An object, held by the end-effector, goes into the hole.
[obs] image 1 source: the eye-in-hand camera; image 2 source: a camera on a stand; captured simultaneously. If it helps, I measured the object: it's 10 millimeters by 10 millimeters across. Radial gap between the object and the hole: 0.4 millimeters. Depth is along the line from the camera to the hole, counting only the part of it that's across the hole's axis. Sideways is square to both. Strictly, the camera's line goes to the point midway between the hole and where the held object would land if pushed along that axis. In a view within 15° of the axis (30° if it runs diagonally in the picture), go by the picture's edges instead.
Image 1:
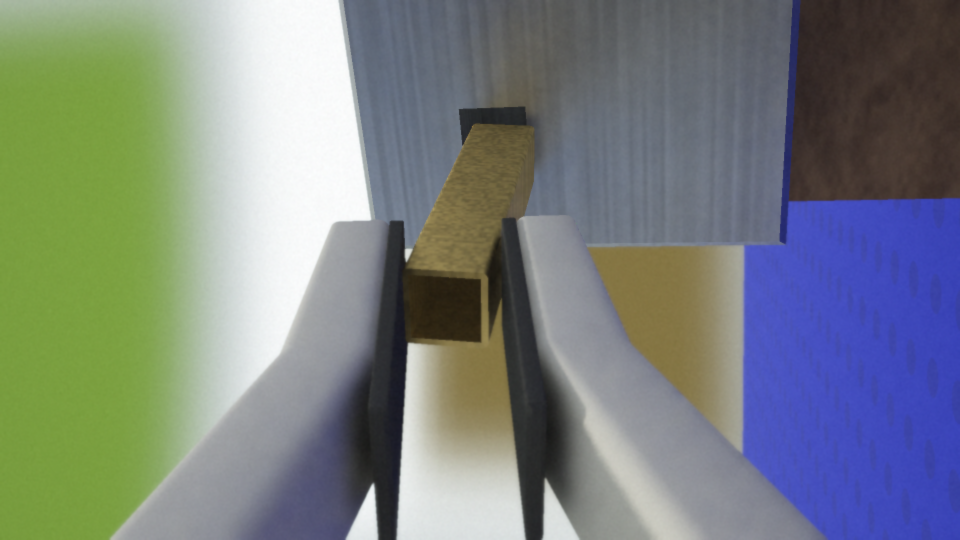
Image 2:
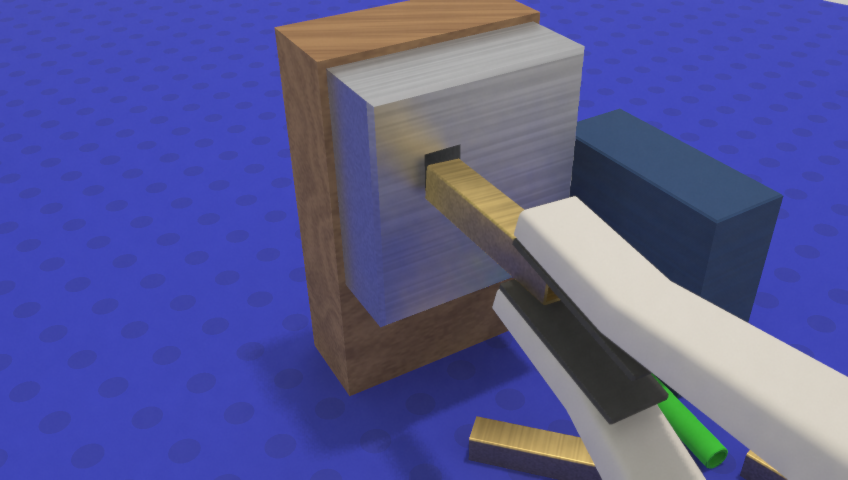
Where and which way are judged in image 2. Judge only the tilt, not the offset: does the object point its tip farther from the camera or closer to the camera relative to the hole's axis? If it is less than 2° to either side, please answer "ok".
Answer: ok

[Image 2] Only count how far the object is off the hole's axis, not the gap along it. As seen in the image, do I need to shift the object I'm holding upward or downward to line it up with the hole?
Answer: upward

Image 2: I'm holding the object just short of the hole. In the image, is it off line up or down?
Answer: down

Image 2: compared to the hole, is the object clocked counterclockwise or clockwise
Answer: clockwise

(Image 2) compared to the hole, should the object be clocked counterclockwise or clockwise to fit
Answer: counterclockwise
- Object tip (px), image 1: (503,154)
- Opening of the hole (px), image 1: (494,139)
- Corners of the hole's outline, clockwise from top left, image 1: (458,108), (525,106), (529,170), (464,171)
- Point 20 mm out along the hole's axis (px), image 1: (475,186)
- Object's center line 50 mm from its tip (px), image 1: (446,307)
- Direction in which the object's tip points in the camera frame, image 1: [0.15, -0.46, 0.88]
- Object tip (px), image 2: (442,179)
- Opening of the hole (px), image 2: (442,167)
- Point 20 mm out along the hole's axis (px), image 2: (485,202)
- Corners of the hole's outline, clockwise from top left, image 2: (424,154), (460,144), (460,180), (425,191)
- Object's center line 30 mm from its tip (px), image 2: (509,234)
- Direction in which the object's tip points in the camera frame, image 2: [-0.50, -0.49, 0.72]
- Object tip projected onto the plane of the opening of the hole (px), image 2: (437,174)
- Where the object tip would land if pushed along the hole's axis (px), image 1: (505,148)
